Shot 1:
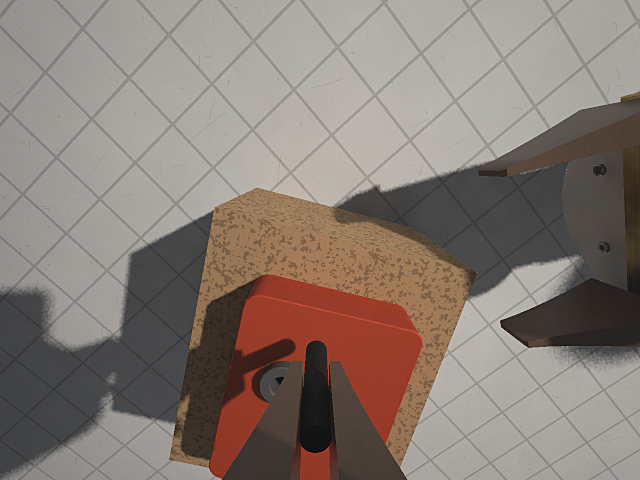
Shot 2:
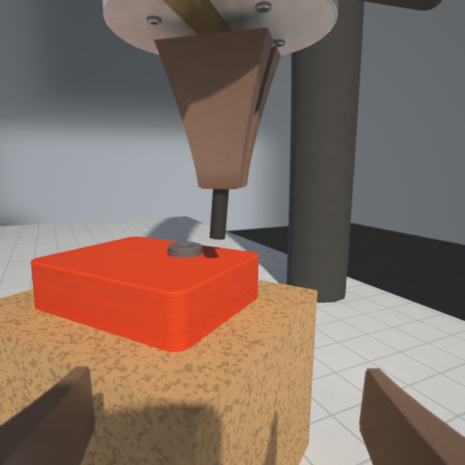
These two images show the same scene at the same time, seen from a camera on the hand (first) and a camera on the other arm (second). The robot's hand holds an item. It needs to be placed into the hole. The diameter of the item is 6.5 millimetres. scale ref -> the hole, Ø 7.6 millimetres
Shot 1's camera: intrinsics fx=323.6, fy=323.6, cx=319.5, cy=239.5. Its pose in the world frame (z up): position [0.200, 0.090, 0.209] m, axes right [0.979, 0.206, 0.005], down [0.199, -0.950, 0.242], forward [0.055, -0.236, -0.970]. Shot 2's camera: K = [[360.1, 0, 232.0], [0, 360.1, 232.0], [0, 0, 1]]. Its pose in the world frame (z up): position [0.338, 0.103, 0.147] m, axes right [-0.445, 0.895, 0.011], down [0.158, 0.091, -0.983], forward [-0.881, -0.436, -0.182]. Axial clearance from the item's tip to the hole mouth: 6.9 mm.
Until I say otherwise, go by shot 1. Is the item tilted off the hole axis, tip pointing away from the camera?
Yes
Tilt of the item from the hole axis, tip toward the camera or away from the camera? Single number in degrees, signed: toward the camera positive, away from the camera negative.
-4
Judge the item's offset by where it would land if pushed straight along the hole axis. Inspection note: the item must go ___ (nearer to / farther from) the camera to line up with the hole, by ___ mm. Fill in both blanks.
Farther from, 20.2 mm
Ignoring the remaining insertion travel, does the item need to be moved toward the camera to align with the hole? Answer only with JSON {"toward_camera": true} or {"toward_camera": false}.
{"toward_camera": false}
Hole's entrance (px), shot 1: [281, 387]
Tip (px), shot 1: [316, 350]
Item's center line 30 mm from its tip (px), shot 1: [315, 418]
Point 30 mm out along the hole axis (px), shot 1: [268, 467]
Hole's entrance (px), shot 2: [185, 245]
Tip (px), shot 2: [217, 237]
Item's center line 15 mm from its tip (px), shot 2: [220, 201]
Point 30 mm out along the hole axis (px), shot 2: [184, 178]
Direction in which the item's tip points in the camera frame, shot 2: [-0.08, 0.98, 0.20]
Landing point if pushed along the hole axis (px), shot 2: [217, 254]
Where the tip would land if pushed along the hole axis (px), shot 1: [316, 338]
